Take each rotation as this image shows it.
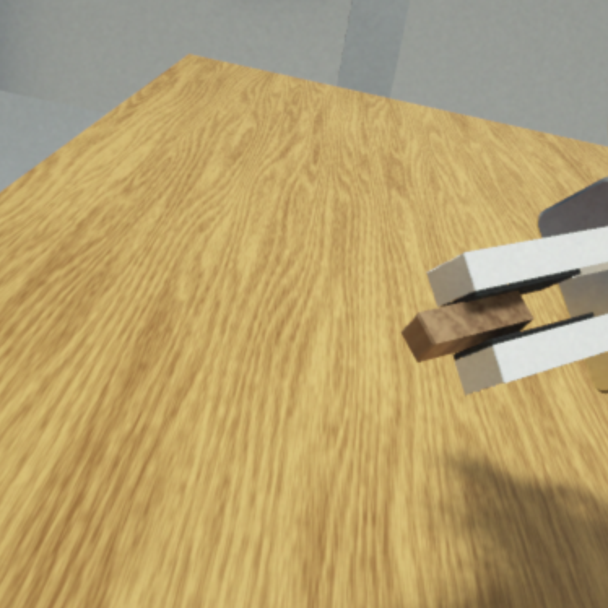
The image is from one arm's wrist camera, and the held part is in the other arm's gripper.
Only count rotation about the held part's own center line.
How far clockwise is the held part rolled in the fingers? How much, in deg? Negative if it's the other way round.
-16.3
